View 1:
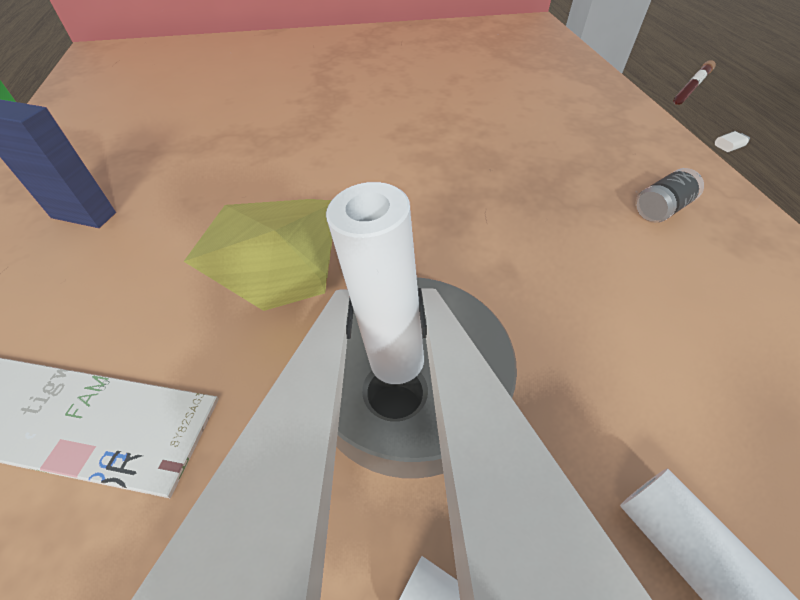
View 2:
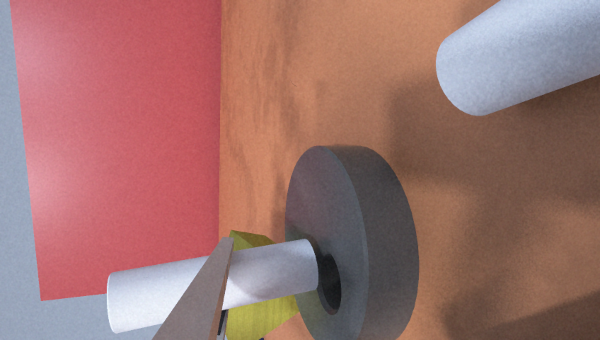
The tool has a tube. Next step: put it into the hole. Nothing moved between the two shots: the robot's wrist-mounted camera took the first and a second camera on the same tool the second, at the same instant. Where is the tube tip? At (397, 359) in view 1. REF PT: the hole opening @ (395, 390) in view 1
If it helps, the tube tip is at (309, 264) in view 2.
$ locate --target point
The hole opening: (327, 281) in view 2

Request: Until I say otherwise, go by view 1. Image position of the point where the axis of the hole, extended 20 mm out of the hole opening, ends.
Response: (394, 365)
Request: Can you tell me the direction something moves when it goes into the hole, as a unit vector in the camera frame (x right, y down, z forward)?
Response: [0.00, 0.63, 0.78]
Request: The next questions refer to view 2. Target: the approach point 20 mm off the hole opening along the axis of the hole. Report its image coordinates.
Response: (283, 287)
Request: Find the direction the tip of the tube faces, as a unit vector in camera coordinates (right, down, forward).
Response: [0.95, -0.11, 0.29]
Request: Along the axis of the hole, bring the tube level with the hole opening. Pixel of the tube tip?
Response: (317, 263)
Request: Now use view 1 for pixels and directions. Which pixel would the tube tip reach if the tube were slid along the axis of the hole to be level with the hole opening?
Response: (397, 364)
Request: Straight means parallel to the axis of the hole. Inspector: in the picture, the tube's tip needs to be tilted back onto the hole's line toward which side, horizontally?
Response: Left
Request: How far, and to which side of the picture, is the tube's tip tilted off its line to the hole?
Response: 5.5° to the right
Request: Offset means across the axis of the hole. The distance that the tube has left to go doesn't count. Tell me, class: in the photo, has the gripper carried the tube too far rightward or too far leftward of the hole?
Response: It has carried it too far rightward.
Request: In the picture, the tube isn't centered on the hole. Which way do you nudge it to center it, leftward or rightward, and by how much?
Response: Leftward, 1 mm
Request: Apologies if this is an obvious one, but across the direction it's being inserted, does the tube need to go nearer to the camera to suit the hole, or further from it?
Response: nearer
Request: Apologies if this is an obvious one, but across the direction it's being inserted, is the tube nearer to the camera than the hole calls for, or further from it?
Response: further
